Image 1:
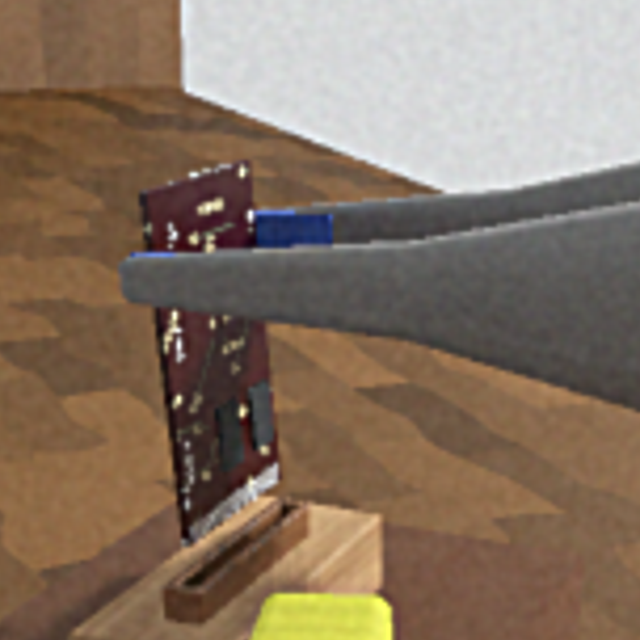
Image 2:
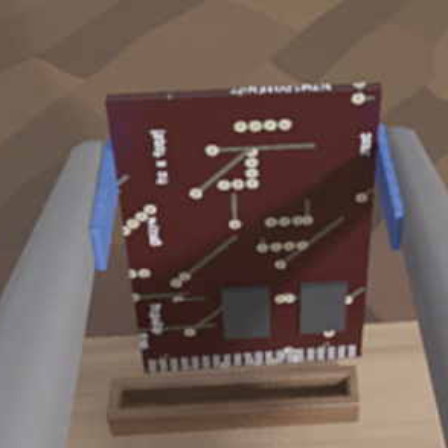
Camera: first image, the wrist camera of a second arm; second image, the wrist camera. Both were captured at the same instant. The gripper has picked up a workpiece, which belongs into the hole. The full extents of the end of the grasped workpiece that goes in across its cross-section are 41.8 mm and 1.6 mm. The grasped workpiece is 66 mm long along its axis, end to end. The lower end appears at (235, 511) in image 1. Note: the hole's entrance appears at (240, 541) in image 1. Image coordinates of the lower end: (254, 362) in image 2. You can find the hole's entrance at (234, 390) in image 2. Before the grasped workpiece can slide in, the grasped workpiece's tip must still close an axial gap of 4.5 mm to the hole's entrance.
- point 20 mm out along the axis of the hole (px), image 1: (237, 447)
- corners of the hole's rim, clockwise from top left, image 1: (177, 583), (281, 502), (296, 505), (195, 586)
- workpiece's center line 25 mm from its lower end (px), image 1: (221, 390)
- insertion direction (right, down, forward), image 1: [-0.06, 0.92, 0.39]
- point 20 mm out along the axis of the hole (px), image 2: (228, 333)
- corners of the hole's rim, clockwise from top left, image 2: (121, 388), (346, 375), (347, 393), (118, 406)
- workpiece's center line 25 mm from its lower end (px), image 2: (251, 274)
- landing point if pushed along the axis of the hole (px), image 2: (255, 374)
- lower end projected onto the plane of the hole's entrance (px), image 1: (235, 532)
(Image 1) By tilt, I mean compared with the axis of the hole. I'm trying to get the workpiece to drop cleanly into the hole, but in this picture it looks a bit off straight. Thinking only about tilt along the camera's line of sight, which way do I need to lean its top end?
Toward the camera
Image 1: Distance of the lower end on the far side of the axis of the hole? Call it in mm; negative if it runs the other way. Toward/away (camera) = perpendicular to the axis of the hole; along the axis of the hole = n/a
5
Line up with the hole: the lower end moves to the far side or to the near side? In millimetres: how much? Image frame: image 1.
5 mm to the near side
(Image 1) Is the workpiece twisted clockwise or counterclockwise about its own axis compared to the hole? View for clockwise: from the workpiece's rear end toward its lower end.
counterclockwise
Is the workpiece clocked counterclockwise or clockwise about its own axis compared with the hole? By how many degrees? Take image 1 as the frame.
2° counterclockwise
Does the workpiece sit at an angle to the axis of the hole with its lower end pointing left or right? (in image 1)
right
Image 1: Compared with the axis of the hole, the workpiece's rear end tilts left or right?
left
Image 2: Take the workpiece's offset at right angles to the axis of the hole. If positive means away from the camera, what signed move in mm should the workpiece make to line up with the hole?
-3 mm
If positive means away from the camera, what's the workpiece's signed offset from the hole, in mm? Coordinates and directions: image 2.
+3 mm
